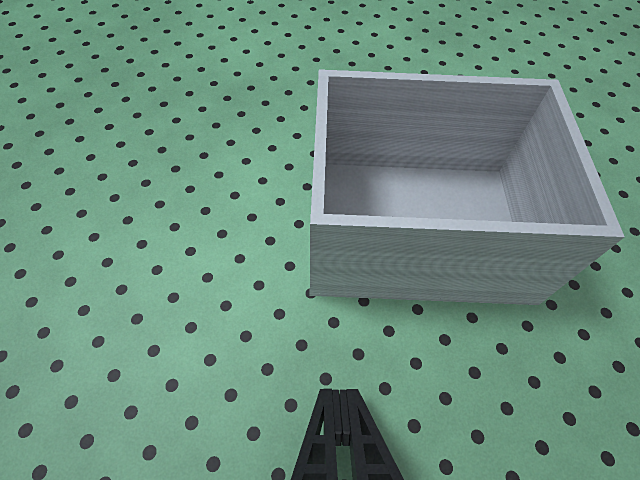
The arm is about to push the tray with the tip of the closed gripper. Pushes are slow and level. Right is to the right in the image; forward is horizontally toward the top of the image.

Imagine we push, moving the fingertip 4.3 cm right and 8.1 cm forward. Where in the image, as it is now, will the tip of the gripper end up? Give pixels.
[427, 209]

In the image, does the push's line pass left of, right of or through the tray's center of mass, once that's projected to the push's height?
Through it

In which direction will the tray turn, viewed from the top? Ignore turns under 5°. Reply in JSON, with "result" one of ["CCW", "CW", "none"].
{"result": "none"}

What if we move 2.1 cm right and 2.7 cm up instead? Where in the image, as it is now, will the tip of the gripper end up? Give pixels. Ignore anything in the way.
[416, 378]
